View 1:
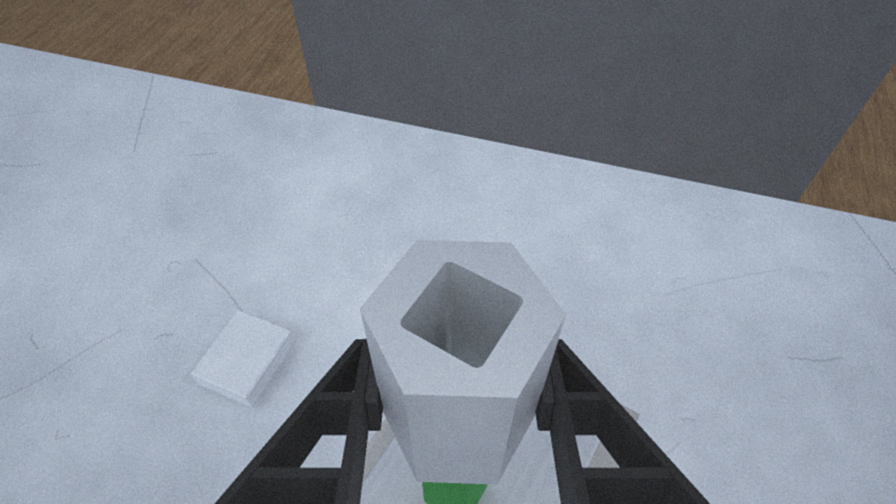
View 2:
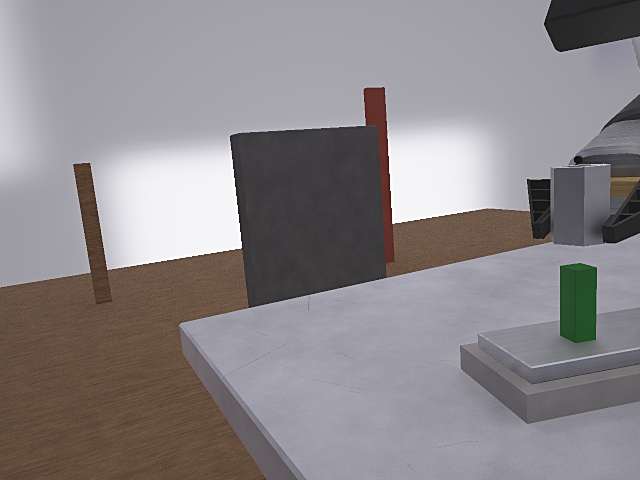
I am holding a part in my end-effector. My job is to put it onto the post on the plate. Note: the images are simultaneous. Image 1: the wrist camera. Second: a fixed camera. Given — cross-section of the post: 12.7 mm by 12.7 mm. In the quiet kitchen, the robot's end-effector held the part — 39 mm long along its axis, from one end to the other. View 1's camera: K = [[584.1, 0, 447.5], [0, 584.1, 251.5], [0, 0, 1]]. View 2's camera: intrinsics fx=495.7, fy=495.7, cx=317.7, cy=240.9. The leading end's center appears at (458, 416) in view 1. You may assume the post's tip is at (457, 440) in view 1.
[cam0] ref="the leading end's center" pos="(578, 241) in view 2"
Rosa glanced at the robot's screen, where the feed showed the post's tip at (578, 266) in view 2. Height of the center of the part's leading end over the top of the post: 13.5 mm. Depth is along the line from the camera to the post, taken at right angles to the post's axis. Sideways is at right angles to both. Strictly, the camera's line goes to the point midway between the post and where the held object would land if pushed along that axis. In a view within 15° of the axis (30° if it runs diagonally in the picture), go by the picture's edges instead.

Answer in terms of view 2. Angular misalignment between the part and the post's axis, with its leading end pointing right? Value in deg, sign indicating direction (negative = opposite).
0
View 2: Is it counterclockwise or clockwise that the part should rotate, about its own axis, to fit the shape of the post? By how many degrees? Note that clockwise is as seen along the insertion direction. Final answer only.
0°
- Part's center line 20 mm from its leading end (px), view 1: (460, 370)
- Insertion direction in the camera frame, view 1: [0.00, 0.61, 0.79]
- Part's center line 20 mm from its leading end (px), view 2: (578, 202)
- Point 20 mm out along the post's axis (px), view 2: (578, 228)
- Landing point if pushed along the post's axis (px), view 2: (578, 266)
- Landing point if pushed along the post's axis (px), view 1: (457, 441)
